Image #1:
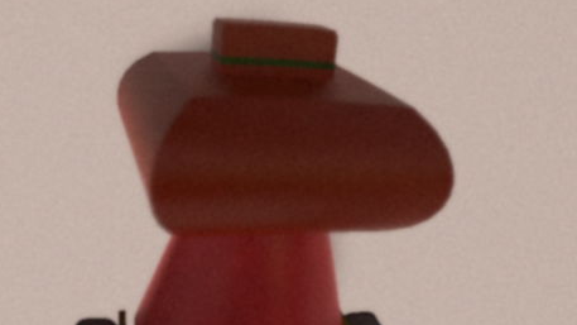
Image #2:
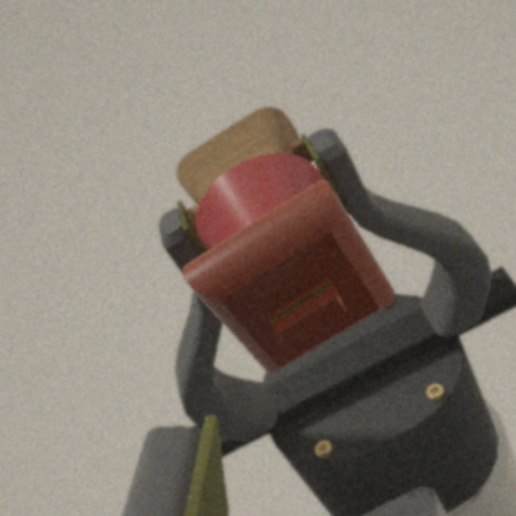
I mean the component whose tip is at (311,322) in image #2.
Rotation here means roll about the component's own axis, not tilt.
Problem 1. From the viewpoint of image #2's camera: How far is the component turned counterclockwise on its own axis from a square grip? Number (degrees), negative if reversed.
+4.5
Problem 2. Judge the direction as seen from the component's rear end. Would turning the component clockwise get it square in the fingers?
No
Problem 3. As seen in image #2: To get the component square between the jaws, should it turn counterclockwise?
No
